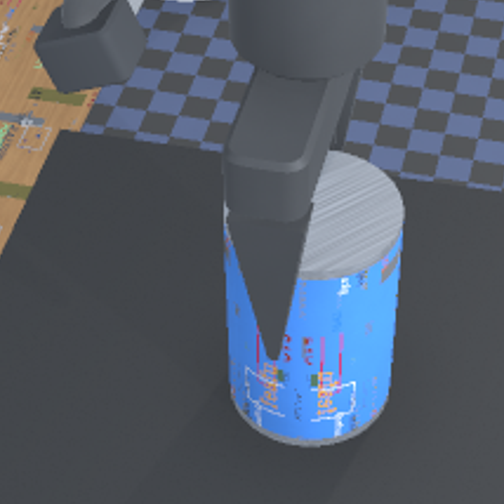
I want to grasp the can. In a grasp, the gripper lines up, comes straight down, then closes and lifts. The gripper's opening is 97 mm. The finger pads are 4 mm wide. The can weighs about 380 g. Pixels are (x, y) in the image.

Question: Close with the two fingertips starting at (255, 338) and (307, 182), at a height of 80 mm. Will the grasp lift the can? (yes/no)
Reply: yes
